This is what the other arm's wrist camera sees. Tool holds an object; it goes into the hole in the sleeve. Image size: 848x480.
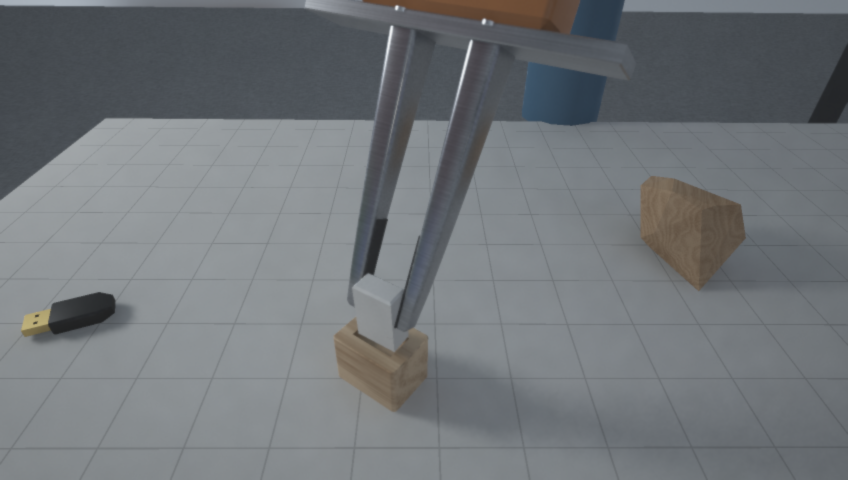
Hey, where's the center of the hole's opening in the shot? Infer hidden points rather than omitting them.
(380, 336)
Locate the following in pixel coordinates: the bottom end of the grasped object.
(383, 336)
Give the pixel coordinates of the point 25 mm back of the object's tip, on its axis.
(379, 293)
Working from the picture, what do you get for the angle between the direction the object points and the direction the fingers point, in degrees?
29°
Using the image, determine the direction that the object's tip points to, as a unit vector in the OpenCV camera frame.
[0.02, 0.79, 0.62]
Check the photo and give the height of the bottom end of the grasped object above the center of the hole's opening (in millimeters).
4 mm
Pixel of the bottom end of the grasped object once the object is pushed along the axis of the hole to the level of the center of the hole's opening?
(383, 342)
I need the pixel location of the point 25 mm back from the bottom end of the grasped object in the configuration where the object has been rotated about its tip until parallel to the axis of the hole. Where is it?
(381, 291)
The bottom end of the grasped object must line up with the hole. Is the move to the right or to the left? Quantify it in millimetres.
left, 1 mm
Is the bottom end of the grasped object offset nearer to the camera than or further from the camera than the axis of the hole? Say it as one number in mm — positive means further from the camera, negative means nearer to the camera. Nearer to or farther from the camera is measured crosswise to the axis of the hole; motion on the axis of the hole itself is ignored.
-4
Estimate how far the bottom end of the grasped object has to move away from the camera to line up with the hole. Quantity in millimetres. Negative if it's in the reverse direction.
4
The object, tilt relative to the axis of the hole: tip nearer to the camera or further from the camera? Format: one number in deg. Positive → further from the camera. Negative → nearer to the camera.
2
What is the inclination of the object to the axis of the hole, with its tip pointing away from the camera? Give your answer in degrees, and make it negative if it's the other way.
2
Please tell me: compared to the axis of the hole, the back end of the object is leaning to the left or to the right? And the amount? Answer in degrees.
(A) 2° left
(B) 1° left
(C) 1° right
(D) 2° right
A
